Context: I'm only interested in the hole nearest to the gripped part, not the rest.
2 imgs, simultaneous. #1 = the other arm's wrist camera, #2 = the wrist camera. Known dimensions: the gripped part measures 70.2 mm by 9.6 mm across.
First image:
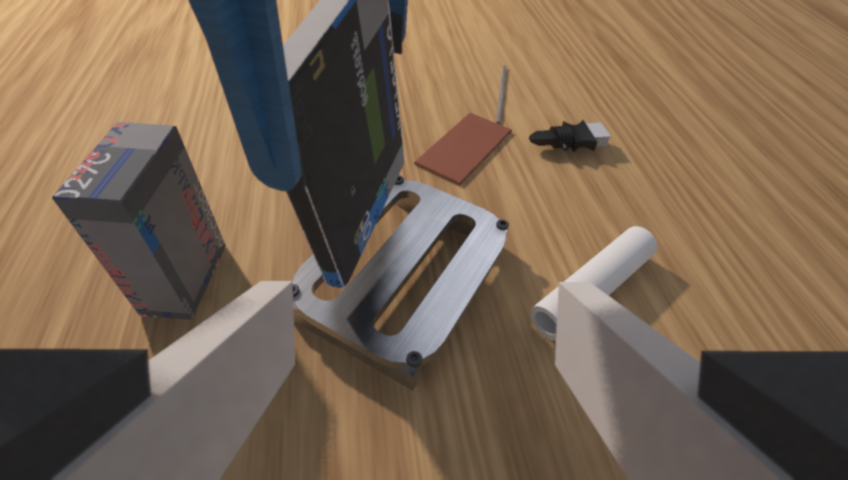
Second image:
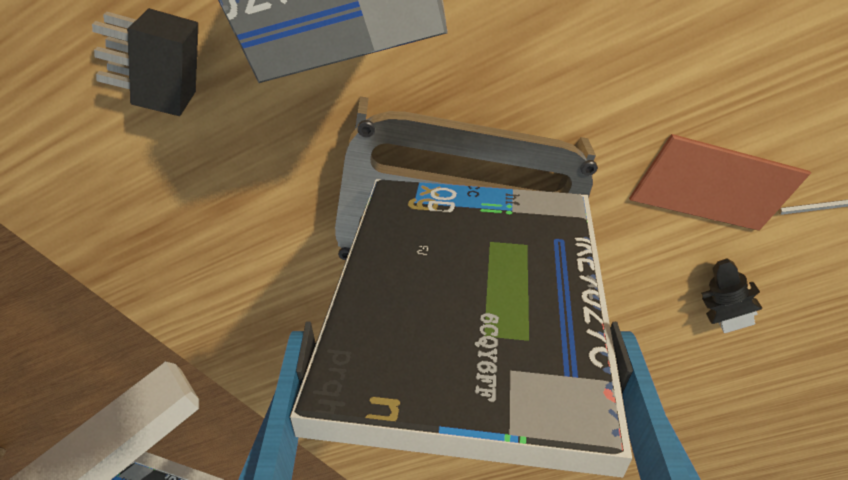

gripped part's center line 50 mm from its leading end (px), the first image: x=348, y=128
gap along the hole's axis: 14 mm
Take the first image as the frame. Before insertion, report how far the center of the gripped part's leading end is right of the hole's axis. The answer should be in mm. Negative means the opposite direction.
0
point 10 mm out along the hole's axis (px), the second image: x=475, y=190
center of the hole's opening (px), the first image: x=370, y=239
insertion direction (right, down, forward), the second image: [-0.02, -0.66, 0.75]
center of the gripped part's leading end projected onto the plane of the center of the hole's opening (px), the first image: x=370, y=239
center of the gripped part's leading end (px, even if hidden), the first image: x=368, y=217
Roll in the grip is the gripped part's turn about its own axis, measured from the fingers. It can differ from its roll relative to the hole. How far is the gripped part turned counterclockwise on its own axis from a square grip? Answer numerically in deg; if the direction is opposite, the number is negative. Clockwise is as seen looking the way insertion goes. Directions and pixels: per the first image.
0
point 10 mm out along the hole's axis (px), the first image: x=369, y=224
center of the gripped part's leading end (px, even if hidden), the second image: x=477, y=196
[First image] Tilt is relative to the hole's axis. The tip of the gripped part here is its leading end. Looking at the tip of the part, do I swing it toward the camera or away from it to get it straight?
Toward
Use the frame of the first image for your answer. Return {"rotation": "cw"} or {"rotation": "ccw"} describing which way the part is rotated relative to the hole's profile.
{"rotation": "ccw"}
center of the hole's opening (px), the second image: x=473, y=173
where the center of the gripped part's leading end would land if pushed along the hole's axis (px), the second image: x=473, y=172
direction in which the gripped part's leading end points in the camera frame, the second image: [0.13, -0.63, 0.76]
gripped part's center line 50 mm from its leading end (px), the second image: x=466, y=305
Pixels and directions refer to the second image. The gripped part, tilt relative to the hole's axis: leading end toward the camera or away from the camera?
away
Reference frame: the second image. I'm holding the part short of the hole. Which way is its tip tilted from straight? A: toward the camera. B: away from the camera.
B
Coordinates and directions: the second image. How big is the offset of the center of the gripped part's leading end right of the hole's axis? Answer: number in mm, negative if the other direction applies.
0
